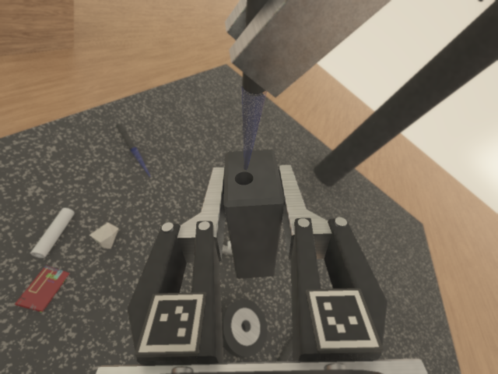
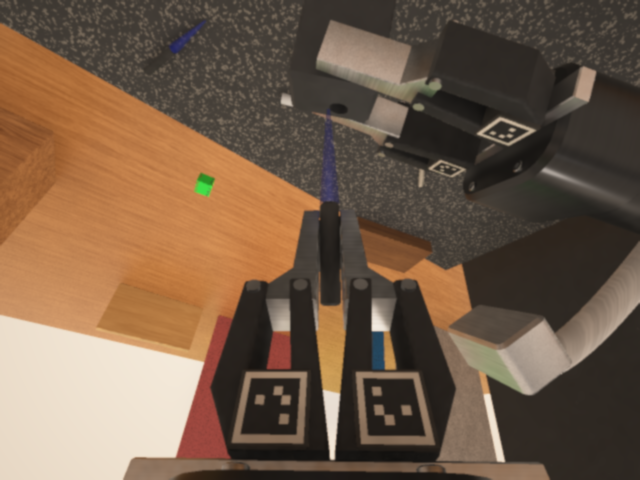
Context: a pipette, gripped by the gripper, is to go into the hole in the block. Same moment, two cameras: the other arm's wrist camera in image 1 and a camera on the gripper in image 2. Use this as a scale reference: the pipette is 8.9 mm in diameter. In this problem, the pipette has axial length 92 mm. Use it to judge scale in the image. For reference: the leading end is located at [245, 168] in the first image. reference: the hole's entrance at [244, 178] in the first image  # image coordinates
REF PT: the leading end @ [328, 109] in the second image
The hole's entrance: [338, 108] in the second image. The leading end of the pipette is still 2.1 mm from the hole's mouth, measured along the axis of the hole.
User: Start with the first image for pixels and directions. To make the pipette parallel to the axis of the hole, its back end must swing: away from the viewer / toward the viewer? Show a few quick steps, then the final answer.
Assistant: If it were straight, the pipette would be seen about 47° from end-on
It's seen about 37° from end-on
Its back end leans 47 - 37 = 10° toward the viewer, so its leading end points away from the viewer
Answer: away
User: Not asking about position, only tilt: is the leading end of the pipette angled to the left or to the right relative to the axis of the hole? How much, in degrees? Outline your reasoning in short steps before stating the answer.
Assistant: Leading end at [245, 168]
30 mm back along its center line: [250, 125]
If it were straight, that would be at [243, 116]
The difference has a component of 6.7 px to the right
At about 2.4 px/mm, that's 6.7 / 2.4 = 2.8 mm
Its back end leans asin(2.8 / 30) = 5° that way, so its leading end points to the left
Answer: left, 5°
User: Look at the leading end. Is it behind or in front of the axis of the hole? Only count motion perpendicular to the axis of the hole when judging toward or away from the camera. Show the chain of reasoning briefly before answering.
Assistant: The first image: leading end at [245, 168], hole at [244, 178]
The second image: leading end at [328, 109], hole at [338, 108]
Let g be the gap along the axis, d the offset away from the first image's camera, and s the offset to the right in the first image
s ≈ 1.2 mm
In the first image it looks 4.9 mm out along the axis: 0.7 g + 0.71 d = 4.9
In the second image it looks -4.8 mm across the axis (right is positive): -1.0 d = -4.8
Solving: g = 2.1 mm, d = 4.8 mm
Answer: behind
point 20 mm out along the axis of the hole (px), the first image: [242, 146]
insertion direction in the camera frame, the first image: [0.03, 0.68, 0.74]
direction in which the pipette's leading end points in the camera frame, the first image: [-0.08, 0.53, 0.85]
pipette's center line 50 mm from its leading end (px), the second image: [329, 209]
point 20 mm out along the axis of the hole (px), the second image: [331, 147]
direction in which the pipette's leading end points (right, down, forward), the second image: [-0.01, -0.98, 0.18]
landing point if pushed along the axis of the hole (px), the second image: [329, 105]
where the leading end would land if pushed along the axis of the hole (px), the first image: [245, 171]
